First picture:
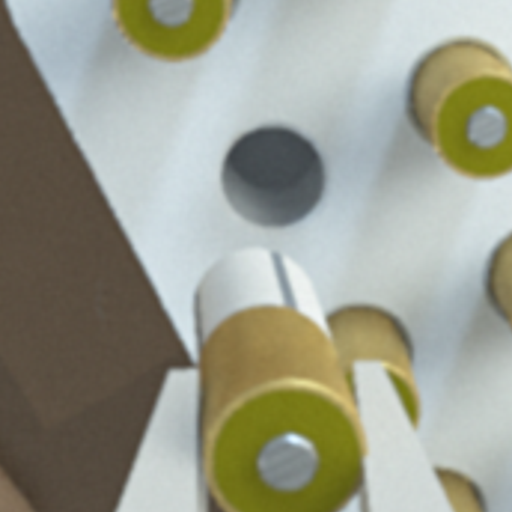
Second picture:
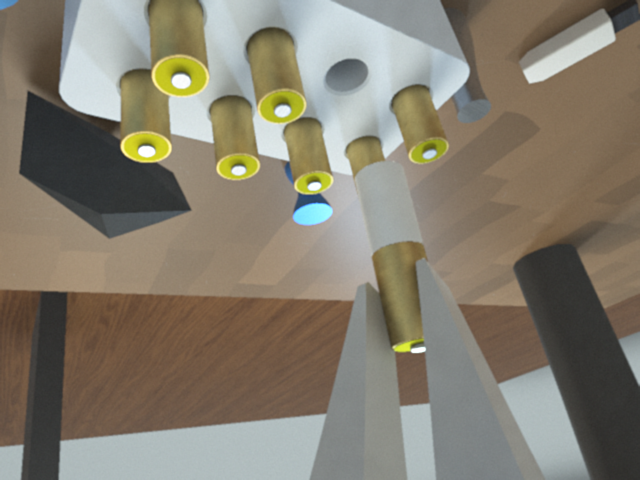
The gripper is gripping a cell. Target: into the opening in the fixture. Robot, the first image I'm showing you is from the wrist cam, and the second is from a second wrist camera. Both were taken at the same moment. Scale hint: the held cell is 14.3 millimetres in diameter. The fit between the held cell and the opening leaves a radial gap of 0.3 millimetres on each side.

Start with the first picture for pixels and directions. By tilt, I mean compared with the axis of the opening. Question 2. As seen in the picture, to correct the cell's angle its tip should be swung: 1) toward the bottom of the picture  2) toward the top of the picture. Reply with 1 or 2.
2
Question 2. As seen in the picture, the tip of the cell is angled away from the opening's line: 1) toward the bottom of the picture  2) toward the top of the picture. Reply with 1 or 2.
1
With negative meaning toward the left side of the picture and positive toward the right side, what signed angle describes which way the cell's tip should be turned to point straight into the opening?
+3°
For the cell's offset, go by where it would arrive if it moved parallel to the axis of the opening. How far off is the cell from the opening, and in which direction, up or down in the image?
5.3 mm down
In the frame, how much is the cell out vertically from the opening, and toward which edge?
5.3 mm, toward the bottom edge
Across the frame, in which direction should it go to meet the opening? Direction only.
right
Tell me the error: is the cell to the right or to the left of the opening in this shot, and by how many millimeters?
To the left, 3.2 millimeters
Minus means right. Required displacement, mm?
-3.2 mm
